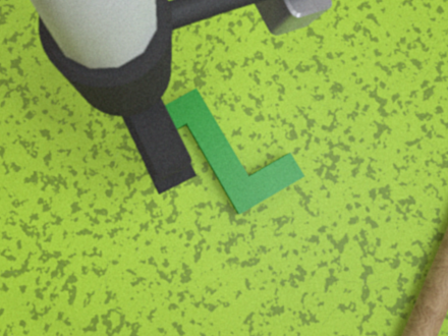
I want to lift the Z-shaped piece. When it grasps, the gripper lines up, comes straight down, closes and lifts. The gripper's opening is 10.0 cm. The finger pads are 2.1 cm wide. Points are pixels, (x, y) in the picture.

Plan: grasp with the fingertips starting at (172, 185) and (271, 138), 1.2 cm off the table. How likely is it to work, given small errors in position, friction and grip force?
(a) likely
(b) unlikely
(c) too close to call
c
